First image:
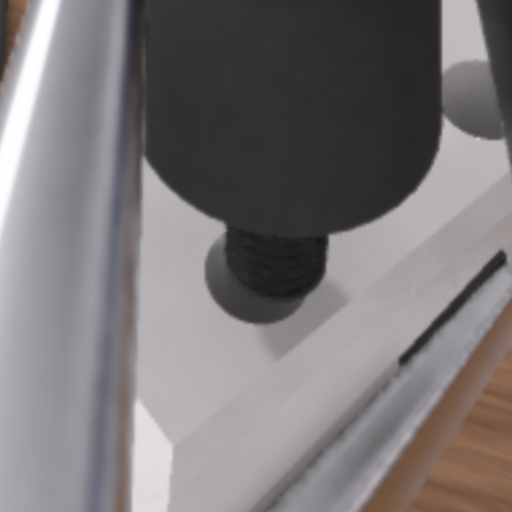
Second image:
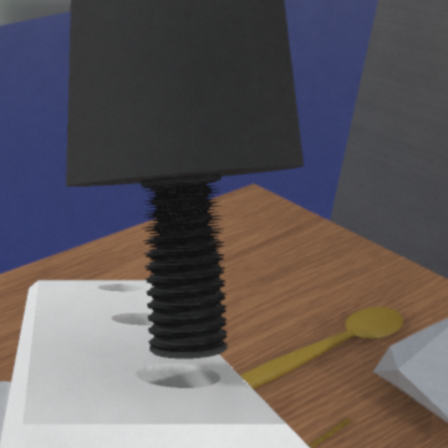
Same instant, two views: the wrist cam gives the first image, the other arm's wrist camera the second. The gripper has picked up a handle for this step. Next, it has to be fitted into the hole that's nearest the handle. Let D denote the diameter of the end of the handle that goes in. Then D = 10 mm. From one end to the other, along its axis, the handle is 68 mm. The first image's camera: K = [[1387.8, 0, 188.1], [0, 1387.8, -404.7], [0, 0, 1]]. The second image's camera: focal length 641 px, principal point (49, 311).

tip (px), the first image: (275, 259)
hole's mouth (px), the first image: (257, 272)
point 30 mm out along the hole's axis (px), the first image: (276, 71)
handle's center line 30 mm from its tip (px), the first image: (289, 30)
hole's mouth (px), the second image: (177, 374)
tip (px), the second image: (187, 350)
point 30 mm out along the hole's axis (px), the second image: (187, 127)
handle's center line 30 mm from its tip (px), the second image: (177, 103)
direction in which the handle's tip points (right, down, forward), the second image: [0.08, 0.98, 0.16]
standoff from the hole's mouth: 0.0030 m
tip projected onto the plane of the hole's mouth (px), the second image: (186, 372)
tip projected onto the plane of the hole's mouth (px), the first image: (273, 277)

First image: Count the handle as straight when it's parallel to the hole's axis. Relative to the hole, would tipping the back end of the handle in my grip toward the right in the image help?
Yes

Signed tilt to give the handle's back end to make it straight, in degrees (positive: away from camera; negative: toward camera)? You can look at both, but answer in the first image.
-5°

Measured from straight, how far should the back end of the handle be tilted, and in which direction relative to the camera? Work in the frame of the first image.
5°, toward the camera

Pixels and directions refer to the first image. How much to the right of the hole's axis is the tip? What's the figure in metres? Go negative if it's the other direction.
0.0016

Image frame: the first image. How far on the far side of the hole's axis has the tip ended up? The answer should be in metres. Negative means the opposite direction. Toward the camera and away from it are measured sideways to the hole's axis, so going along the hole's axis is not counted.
-0.0003
